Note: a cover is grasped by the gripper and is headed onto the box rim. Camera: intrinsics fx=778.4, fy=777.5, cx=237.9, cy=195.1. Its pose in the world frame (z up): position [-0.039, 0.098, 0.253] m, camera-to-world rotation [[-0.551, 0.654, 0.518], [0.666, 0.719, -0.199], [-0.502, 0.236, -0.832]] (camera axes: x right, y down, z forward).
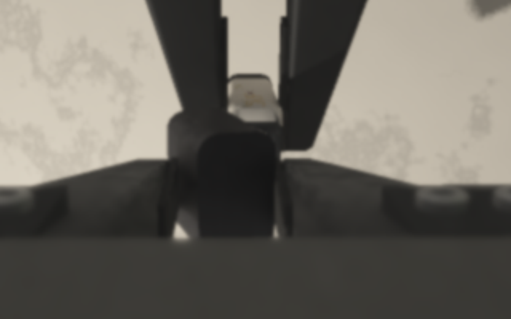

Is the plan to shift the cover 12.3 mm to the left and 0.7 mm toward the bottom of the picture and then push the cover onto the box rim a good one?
No. That move goes the wrong way. Tilt the cover's rear end 17.3 degrees to the left, pivoting on its leading end. Shift the cover 12.3 mm to the right and 0.7 mm toward the bottom of the picture. Then push it straight on.
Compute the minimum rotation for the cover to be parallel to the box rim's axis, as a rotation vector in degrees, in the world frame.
[13, 11, 0]
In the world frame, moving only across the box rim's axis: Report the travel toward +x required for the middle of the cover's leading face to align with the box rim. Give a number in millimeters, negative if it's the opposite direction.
-6.2
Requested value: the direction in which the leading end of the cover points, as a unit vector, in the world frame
[0.46, -0.59, -0.66]
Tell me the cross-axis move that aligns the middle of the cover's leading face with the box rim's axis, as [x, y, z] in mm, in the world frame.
[-6.2, 8.5, -6.3]
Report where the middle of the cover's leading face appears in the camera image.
(201, 165)
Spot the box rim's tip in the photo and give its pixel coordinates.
(257, 165)
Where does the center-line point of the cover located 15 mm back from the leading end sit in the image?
(221, 183)
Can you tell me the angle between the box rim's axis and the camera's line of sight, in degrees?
14.9
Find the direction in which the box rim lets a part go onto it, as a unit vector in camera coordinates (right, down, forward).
[-0.02, -0.29, 0.96]
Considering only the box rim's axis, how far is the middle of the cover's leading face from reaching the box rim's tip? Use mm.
Can't tell exactly when looking along the axis: about 0 to 16 mm. A look from the side would help.
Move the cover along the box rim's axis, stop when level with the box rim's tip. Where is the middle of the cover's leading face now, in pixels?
(202, 163)
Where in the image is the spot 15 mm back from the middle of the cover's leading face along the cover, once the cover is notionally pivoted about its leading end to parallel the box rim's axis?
(199, 185)
